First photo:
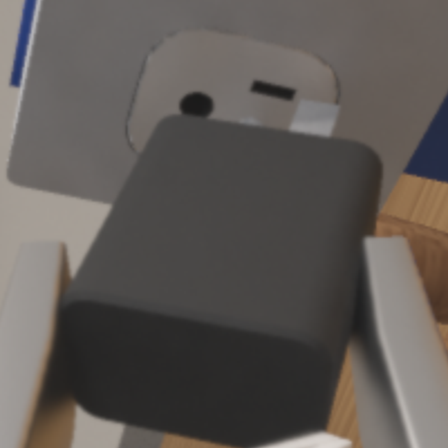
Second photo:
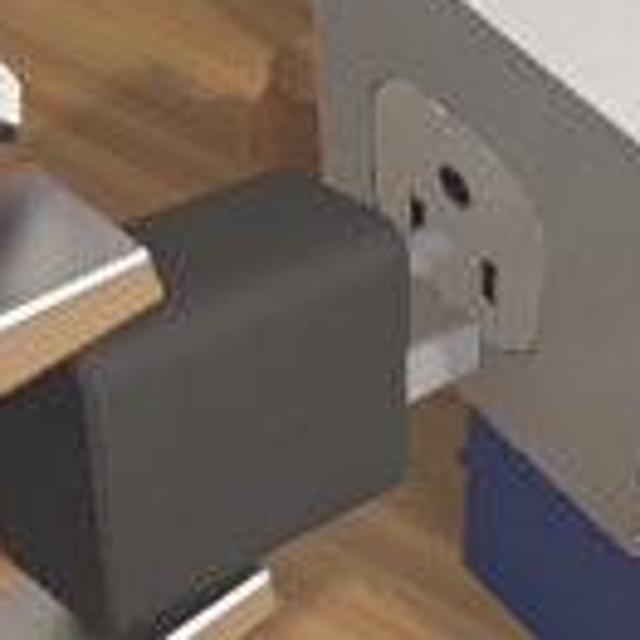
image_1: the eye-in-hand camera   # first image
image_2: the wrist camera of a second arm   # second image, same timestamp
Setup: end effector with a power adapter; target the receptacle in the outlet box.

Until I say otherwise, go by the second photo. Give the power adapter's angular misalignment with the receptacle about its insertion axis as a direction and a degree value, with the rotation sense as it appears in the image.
anticlockwise 17 deg

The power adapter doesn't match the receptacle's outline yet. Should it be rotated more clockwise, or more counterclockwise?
It should be rotated more clockwise.

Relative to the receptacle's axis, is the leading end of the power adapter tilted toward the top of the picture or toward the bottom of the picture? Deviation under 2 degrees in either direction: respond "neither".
Down

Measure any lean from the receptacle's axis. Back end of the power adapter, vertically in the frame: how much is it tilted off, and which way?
8°, up

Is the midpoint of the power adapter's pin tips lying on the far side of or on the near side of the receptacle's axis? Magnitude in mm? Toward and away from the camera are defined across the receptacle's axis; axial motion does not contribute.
7.9 mm to the far side

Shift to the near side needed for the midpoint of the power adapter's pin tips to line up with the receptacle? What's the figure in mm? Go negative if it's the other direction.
+7.9

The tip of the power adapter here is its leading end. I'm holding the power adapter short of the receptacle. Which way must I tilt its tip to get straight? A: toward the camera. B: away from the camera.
A

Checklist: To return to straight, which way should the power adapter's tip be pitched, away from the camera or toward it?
The tip should be pitched 14° toward the camera.
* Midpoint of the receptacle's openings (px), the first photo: (231, 114)
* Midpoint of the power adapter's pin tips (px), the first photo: (287, 133)
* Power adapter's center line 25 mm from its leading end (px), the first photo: (250, 226)
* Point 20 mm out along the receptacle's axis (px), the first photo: (234, 196)
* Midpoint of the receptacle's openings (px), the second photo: (453, 221)
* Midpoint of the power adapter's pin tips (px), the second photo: (440, 284)
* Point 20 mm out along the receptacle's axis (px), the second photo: (319, 311)
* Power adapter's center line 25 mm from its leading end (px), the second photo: (279, 355)
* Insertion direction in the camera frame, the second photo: [0.77, -0.55, 0.33]
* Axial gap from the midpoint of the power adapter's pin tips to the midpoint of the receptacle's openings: 2.3 mm
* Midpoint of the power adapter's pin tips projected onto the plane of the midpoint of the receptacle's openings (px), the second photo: (454, 274)
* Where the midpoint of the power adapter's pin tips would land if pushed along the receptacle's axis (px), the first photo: (286, 124)

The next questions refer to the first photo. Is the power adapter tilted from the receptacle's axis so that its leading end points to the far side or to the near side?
Far side
